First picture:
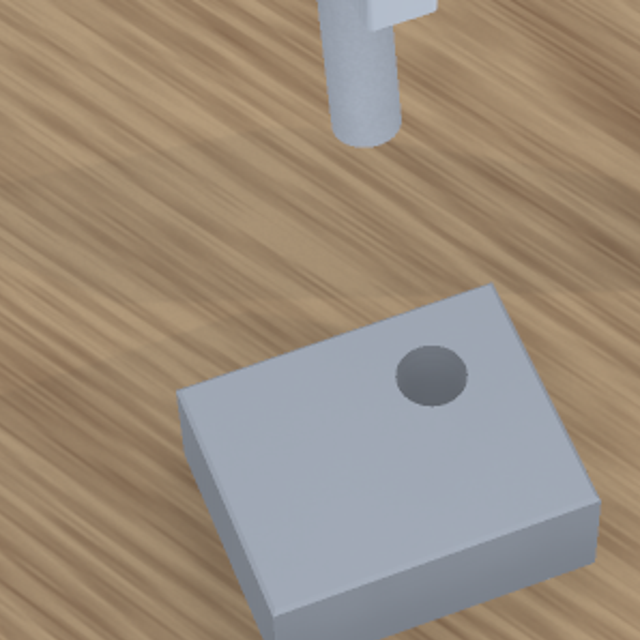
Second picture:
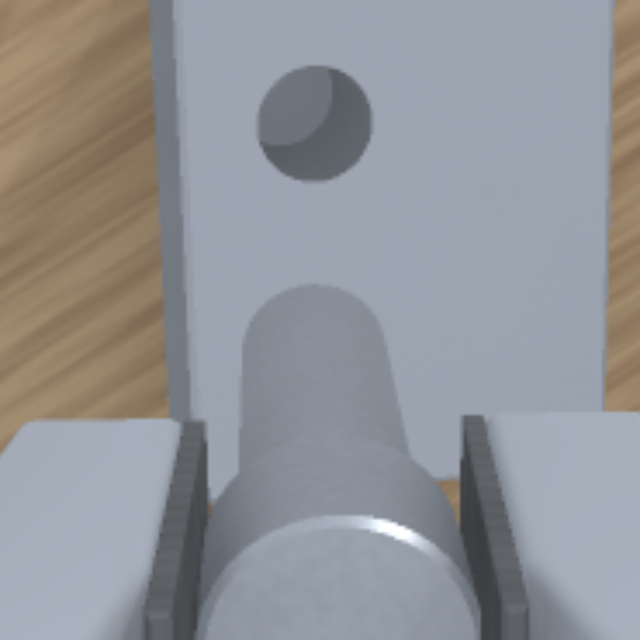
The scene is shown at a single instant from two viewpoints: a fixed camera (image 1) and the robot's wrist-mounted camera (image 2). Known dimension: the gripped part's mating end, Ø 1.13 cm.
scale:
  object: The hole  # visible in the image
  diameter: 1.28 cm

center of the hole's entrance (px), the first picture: (431, 375)
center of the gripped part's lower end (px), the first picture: (367, 128)
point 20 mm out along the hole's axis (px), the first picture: (431, 313)
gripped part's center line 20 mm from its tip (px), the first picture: (357, 36)
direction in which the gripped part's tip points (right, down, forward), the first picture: [0.10, 0.61, 0.79]
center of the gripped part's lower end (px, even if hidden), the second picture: (313, 349)
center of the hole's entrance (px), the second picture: (315, 124)
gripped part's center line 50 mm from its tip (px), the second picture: (337, 618)
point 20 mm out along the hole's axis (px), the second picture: (354, 160)
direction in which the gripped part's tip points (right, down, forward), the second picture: [-0.05, -0.30, 0.95]
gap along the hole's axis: 60.5 mm
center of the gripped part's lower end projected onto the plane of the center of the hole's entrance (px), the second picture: (204, 188)
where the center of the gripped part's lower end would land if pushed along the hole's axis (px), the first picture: (372, 332)

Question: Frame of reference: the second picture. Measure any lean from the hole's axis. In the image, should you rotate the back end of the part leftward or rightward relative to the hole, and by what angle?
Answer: Rightward, 10°

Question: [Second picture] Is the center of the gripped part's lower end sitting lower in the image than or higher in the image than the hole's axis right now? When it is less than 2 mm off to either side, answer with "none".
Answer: lower

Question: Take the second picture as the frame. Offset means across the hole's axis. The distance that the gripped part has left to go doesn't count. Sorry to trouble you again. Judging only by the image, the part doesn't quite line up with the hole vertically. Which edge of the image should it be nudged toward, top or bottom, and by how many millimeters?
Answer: Top, 6.5 mm

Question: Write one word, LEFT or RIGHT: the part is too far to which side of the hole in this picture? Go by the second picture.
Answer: LEFT
